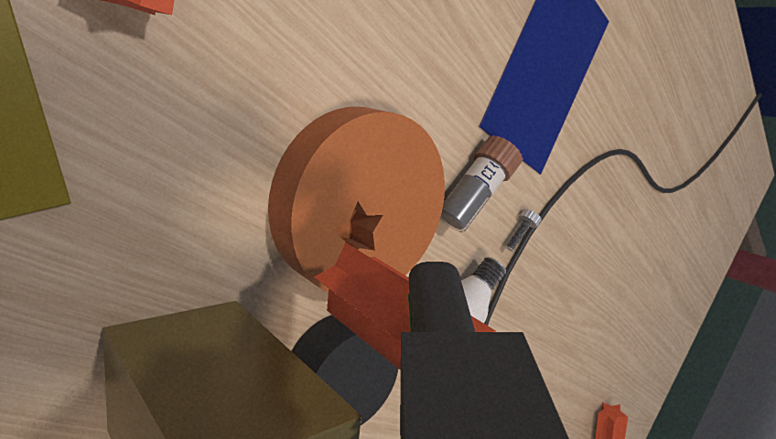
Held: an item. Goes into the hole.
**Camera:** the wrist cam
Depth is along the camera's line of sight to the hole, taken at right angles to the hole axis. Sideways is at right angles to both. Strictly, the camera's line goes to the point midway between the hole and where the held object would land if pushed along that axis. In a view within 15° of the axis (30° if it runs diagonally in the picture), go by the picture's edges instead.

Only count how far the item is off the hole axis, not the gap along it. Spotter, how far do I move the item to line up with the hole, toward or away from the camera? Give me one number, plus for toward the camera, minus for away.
-20.8 mm
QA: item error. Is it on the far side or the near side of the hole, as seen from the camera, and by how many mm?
Near side, 20.8 mm
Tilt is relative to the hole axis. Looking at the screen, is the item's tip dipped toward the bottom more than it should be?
No
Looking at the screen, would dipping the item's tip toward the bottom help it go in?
Yes
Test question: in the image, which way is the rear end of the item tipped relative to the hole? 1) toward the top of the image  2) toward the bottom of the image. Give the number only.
2
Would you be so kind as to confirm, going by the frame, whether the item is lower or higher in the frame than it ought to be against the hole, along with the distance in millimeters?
Lower, 16.4 mm
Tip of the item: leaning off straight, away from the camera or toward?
Toward
